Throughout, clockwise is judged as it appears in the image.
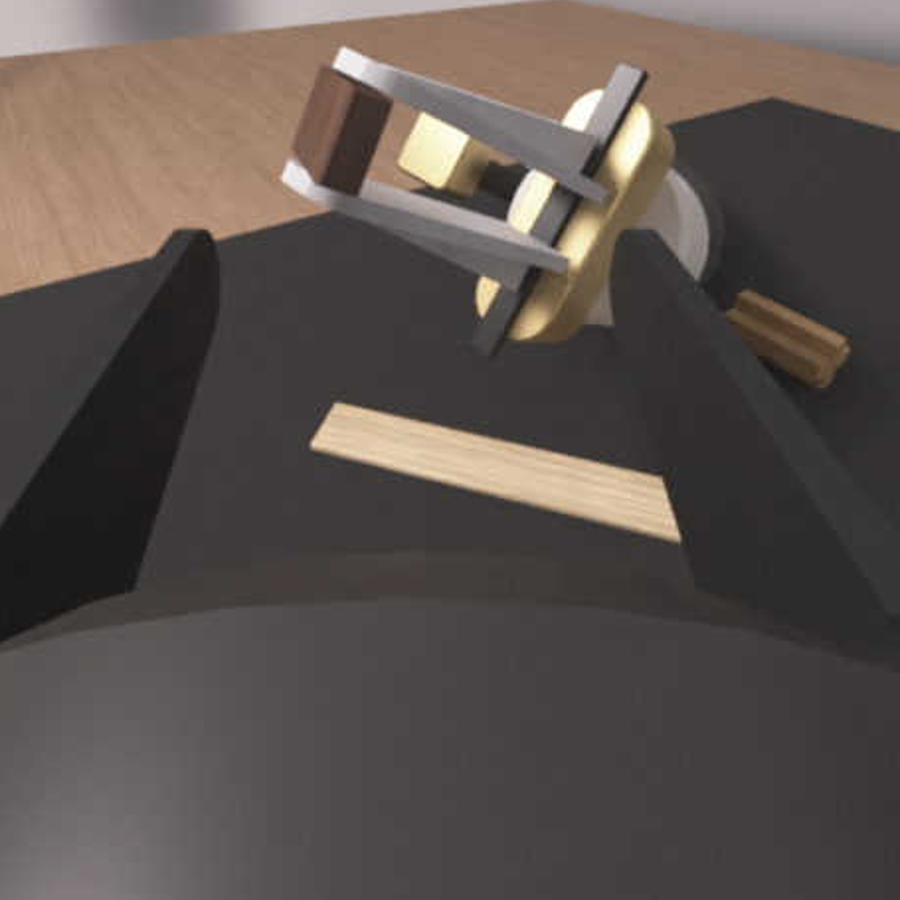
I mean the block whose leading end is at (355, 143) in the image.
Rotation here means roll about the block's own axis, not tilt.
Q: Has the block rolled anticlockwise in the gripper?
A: yes

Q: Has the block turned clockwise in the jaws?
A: no
